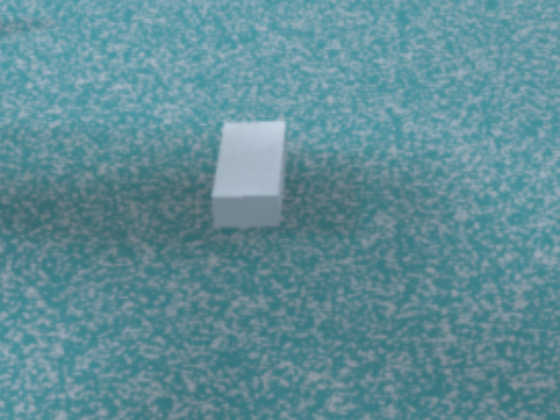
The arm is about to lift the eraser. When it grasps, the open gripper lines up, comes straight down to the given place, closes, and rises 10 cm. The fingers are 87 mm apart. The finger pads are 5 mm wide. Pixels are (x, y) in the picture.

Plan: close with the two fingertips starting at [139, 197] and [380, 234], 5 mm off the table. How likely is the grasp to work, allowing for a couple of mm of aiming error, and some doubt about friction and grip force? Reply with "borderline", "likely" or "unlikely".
unlikely
